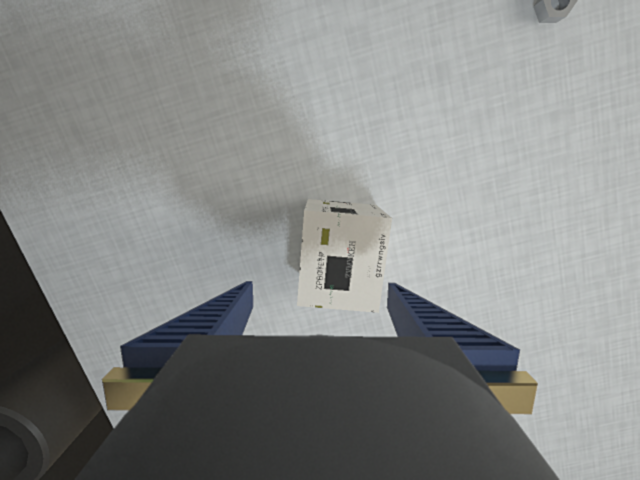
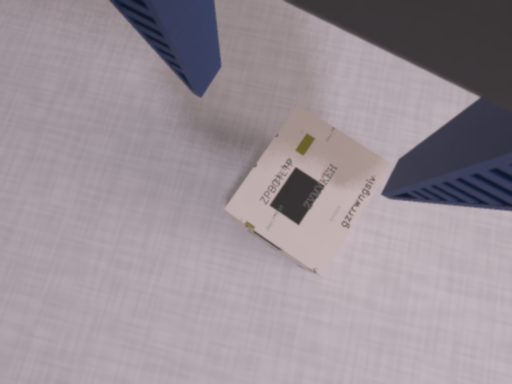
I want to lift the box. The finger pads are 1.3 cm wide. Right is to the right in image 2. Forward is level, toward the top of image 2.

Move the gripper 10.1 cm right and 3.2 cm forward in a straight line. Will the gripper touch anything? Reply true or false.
false
